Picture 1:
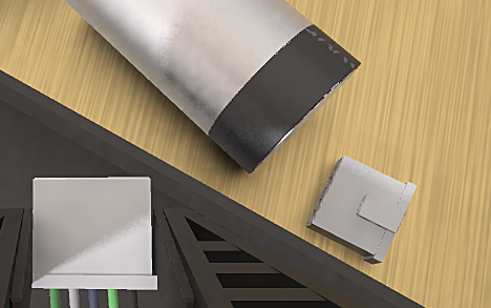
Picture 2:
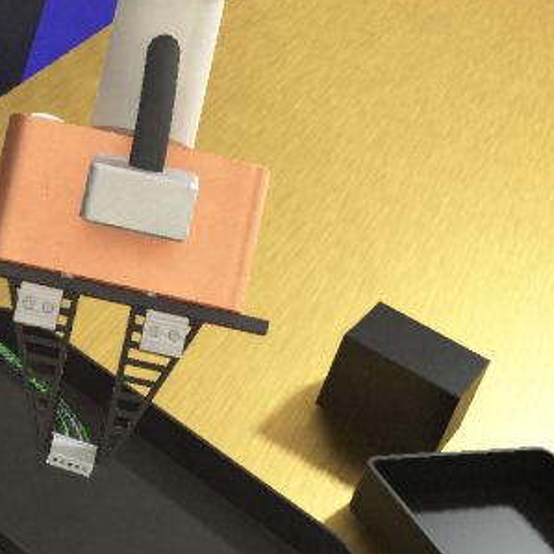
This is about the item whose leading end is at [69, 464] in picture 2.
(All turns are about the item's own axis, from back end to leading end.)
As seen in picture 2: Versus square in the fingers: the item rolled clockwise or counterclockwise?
Clockwise
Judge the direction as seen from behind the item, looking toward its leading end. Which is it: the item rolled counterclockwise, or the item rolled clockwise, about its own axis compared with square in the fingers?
Counterclockwise
